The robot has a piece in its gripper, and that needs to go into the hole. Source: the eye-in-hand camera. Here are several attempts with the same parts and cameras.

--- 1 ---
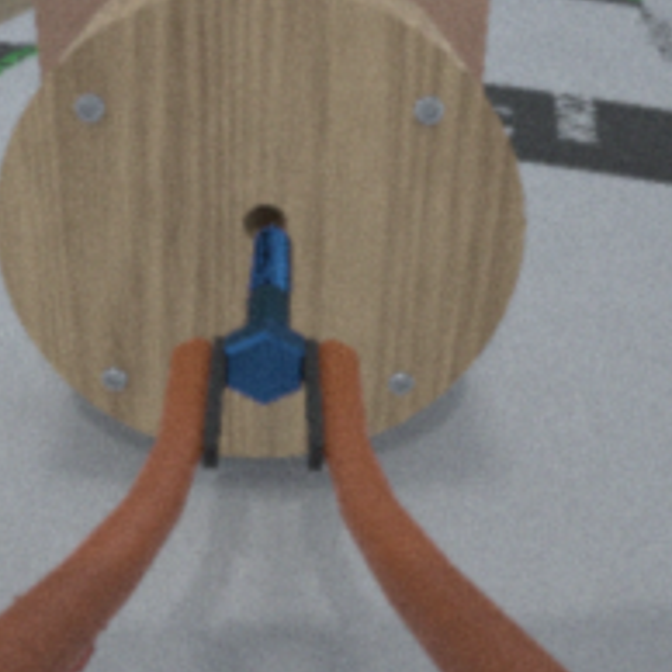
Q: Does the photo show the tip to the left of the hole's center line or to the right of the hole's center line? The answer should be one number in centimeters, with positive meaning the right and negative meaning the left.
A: 0.1

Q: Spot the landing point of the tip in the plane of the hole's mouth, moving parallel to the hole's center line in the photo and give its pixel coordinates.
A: [272, 227]

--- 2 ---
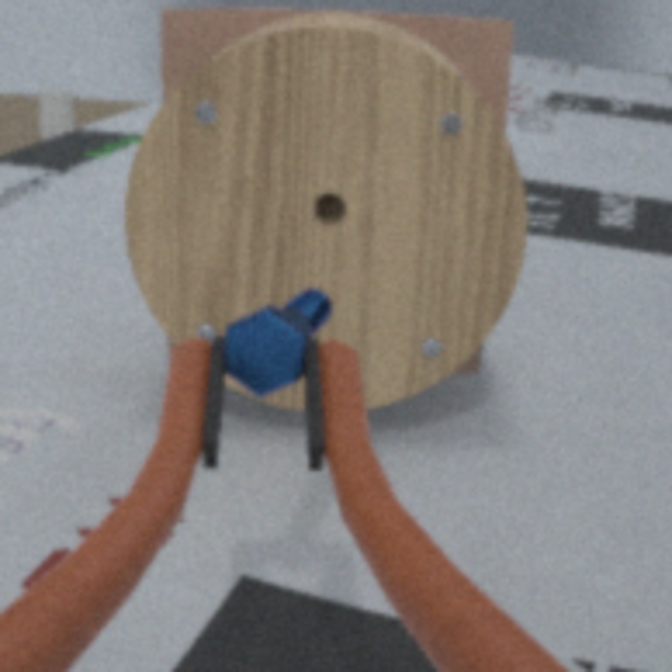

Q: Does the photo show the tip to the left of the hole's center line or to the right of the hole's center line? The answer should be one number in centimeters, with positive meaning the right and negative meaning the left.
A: 0.0

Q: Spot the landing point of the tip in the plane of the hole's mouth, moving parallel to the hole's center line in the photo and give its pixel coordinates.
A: [328, 209]

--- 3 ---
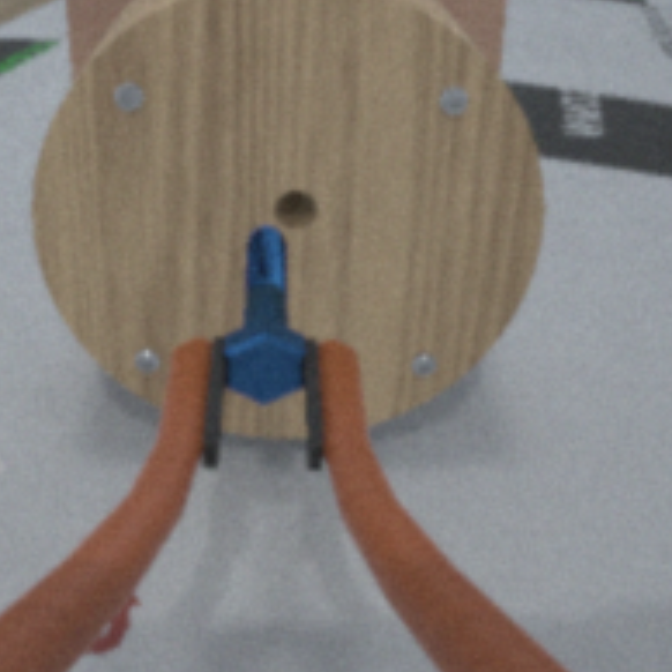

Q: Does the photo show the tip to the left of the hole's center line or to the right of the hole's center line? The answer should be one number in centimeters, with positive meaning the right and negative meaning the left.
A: -0.5

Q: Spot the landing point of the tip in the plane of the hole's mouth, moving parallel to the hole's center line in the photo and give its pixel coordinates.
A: [266, 208]

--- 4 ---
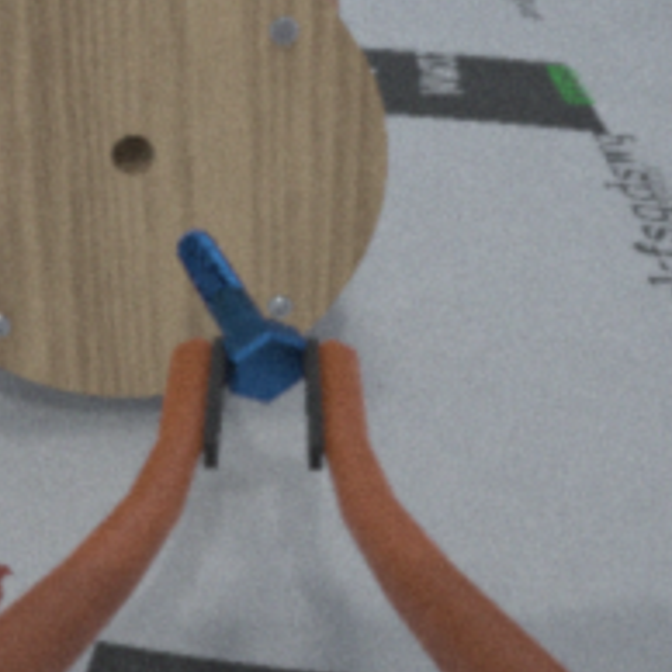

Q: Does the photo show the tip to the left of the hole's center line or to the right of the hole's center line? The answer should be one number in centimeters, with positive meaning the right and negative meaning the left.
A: 0.8

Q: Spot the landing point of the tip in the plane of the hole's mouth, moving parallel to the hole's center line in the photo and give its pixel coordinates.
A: [187, 202]

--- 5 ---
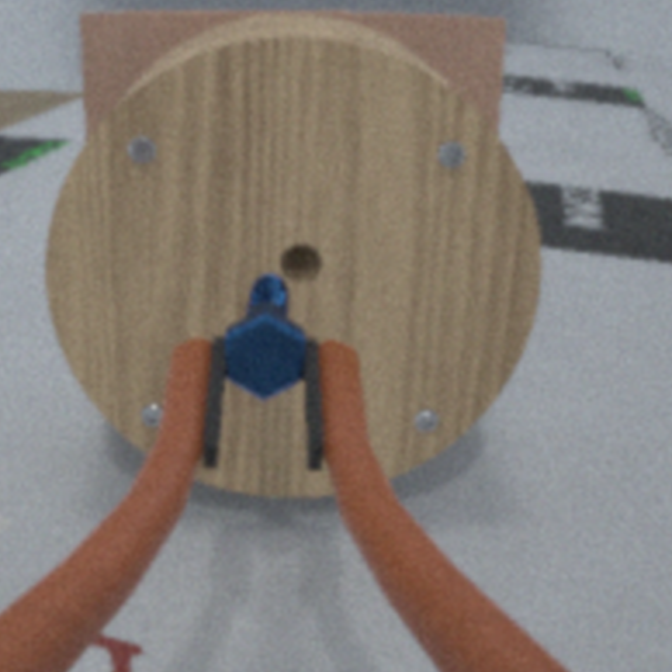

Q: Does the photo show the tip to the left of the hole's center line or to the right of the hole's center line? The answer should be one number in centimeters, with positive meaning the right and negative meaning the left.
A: -0.5

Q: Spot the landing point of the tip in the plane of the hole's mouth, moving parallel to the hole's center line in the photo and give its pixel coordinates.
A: [270, 261]

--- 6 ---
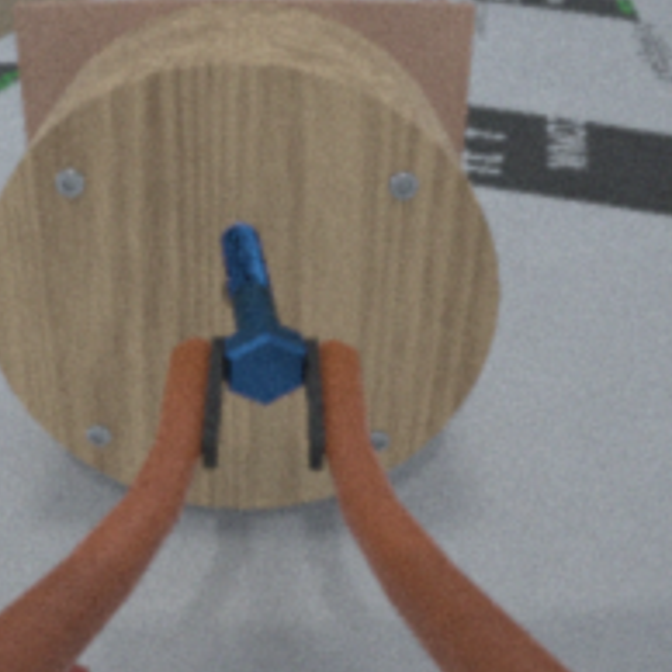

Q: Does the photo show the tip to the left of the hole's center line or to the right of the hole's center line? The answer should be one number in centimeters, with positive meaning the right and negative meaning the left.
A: -0.1

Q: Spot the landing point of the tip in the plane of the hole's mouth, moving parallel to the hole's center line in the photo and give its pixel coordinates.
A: [240, 230]

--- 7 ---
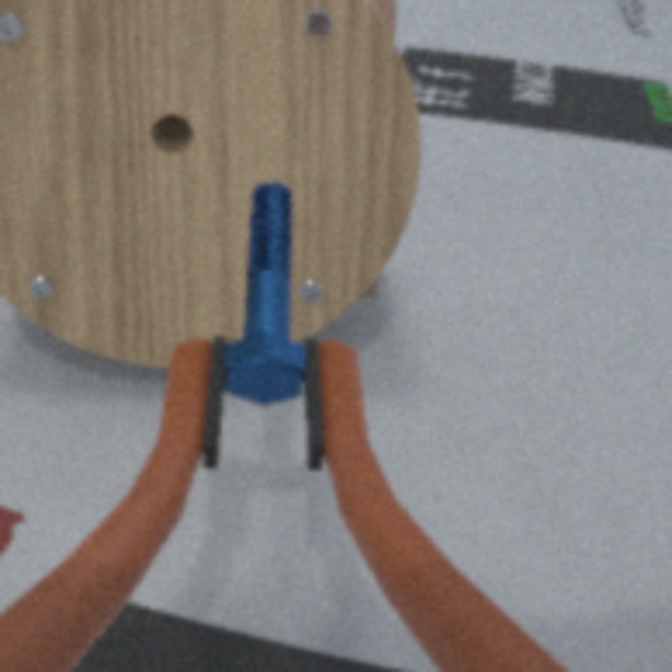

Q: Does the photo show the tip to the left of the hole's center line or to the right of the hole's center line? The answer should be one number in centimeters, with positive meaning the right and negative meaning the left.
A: 1.6

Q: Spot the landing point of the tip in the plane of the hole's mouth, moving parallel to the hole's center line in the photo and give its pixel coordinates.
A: [271, 138]

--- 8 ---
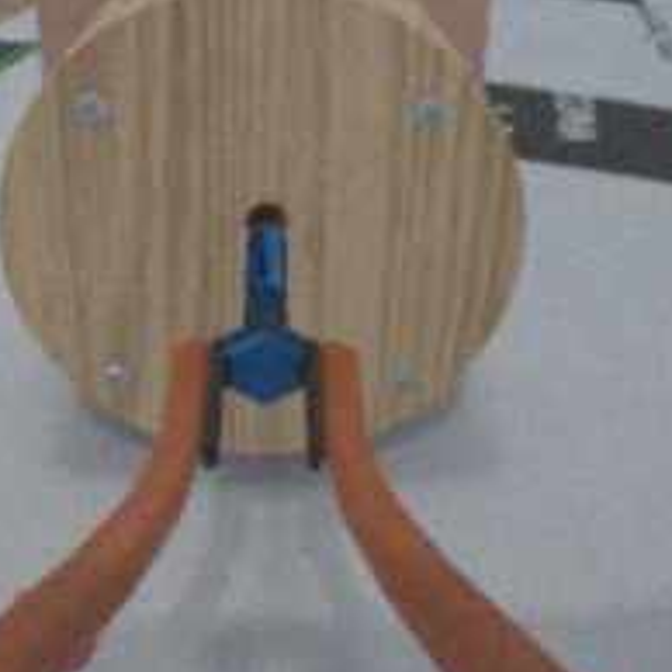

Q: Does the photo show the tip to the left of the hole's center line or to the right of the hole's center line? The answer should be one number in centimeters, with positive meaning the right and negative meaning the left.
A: 0.0

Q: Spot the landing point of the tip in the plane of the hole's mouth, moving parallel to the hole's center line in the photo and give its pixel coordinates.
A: [266, 222]
